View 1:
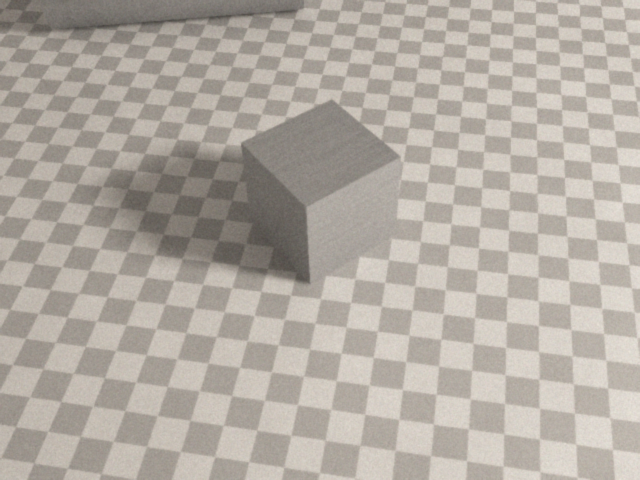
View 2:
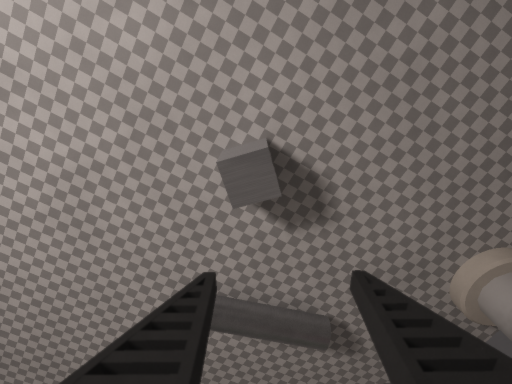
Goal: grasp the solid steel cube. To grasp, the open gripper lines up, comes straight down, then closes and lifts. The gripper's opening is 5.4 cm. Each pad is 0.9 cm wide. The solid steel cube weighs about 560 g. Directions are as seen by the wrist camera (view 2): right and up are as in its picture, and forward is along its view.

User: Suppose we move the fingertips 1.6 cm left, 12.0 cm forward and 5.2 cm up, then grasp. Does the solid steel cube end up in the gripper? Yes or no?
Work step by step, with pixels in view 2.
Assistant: Open fingertips: [218, 173] and [282, 172]
Their height above the table: 2.6 cm
Way in: clear.
The fingers overlap it by 1.6 cm from their tips.
Width at the pads: 4.5 cm
Once gripped, the pads press on it about 15° from head-on.
Weight: about 560 g
Center of mass: [250, 171], 0.1 cm horizontally from the middle of where it's gripped
The pads can hold that.
Answer: Yes
